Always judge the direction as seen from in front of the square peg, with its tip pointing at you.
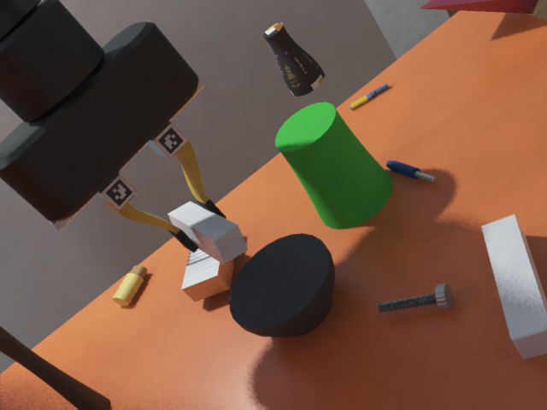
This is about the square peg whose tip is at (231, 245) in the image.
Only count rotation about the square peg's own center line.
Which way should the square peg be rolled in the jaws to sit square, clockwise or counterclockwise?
counterclockwise
